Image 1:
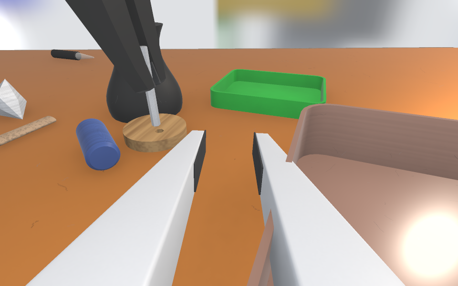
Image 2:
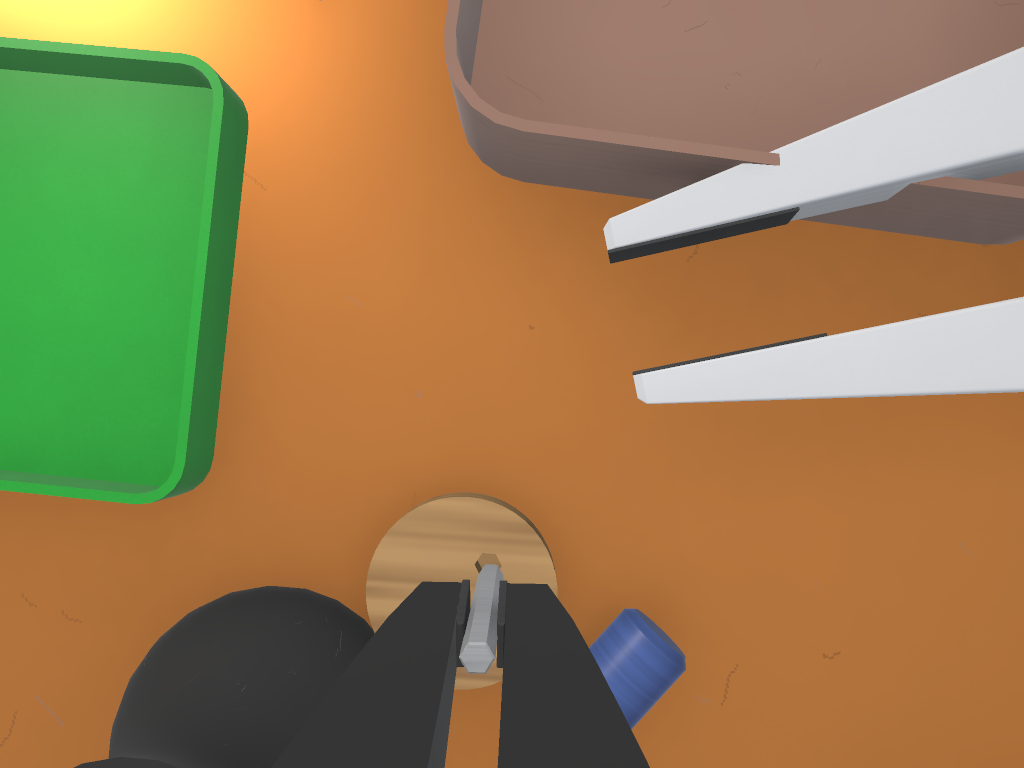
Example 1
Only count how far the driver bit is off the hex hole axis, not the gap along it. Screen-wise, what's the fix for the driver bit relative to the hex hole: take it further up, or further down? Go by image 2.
Take it further up on the screen.

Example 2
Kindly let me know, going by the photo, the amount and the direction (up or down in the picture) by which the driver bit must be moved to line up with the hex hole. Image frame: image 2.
Up, 1 mm

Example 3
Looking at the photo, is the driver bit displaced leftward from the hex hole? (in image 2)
No
